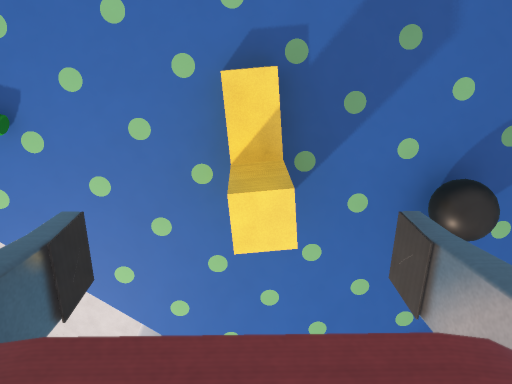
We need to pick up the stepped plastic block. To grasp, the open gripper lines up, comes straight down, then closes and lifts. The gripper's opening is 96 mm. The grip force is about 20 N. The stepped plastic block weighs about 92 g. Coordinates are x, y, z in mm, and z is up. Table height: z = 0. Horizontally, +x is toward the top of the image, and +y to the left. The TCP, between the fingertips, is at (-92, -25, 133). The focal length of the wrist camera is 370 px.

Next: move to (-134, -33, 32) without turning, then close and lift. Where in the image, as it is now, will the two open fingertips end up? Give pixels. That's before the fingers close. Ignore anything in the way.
(177, 230) and (334, 229)

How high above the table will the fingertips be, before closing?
32 mm

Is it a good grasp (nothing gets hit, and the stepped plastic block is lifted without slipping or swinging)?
Yes

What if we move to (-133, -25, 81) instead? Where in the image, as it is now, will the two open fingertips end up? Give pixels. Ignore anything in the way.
(145, 270) and (342, 269)
